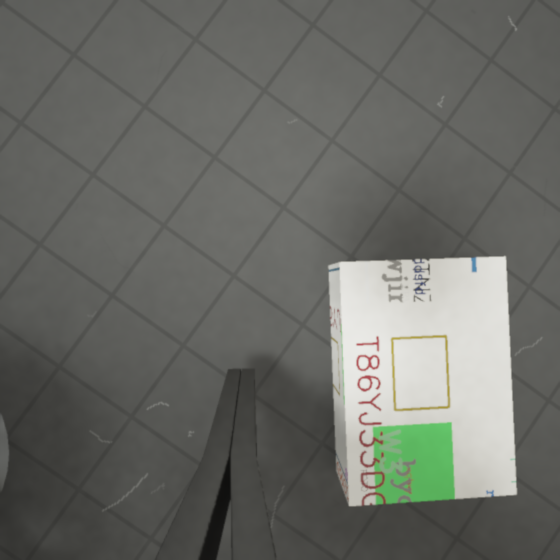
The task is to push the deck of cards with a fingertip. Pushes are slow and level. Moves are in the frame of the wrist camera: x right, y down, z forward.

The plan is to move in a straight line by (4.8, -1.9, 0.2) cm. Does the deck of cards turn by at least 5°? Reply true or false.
true
